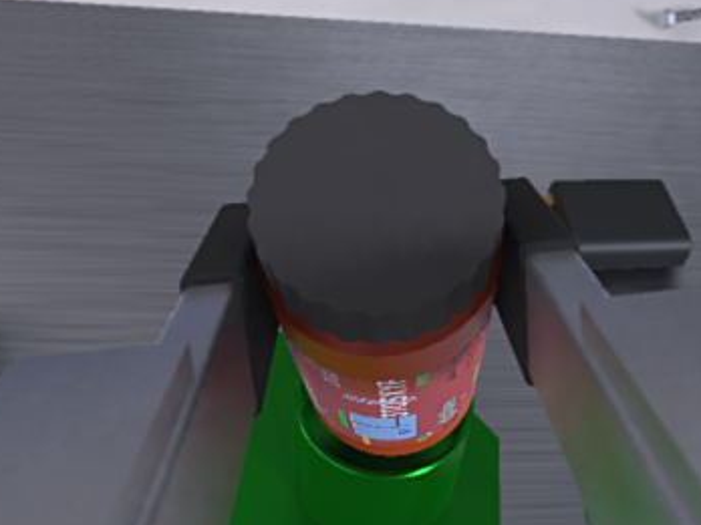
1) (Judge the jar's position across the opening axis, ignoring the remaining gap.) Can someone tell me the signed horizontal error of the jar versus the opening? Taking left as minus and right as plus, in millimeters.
+1.1 mm
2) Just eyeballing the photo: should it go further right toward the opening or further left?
It should go further left.
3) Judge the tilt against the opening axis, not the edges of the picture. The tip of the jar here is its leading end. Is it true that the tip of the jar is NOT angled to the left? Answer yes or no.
yes
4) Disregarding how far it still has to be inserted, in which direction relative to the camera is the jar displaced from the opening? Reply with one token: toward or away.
toward
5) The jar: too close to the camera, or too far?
Too close
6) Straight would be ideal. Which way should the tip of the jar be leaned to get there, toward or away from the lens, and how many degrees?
Toward the lens, 17.1°
